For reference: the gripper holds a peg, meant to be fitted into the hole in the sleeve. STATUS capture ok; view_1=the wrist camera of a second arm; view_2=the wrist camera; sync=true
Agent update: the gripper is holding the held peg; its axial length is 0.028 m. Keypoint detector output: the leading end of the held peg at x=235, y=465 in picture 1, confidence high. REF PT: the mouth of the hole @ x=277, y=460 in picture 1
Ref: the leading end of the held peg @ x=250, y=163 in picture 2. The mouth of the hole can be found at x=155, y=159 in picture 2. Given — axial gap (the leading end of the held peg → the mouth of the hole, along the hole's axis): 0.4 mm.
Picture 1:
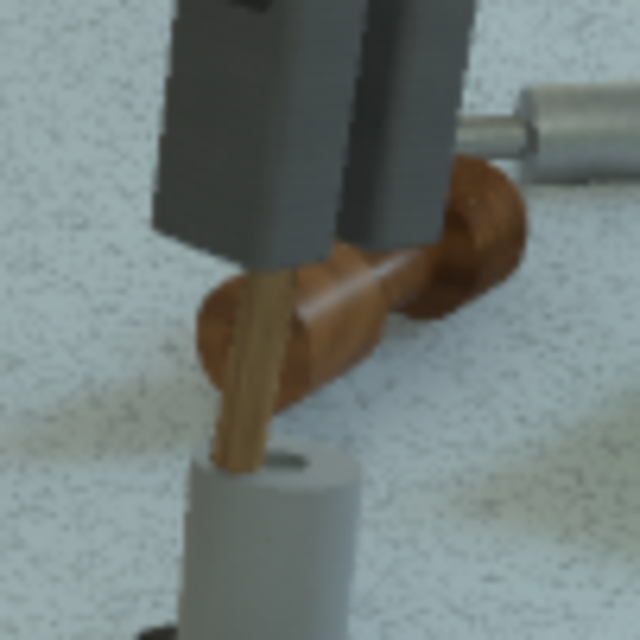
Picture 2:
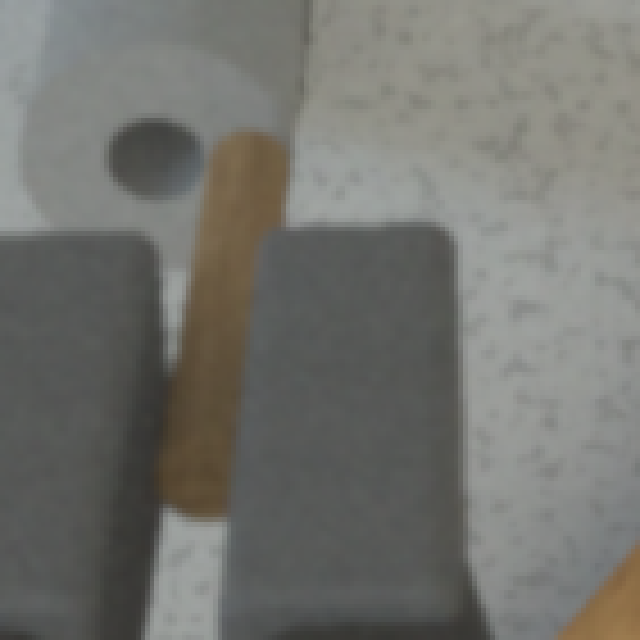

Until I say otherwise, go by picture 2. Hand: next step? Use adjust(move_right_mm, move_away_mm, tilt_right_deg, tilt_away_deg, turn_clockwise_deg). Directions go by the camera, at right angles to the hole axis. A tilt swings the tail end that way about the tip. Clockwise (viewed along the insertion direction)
adjust(-5.1, 0.8, 1, 7, 0)
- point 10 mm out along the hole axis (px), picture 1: x=288, y=342
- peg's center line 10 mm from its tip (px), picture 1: x=256, y=350
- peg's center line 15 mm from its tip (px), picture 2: x=228, y=315
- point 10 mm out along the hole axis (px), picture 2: x=136, y=276
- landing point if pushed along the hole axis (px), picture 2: x=250, y=159
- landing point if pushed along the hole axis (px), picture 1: x=235, y=470
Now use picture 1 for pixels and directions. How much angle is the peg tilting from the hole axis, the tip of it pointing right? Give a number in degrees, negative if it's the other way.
-5.1
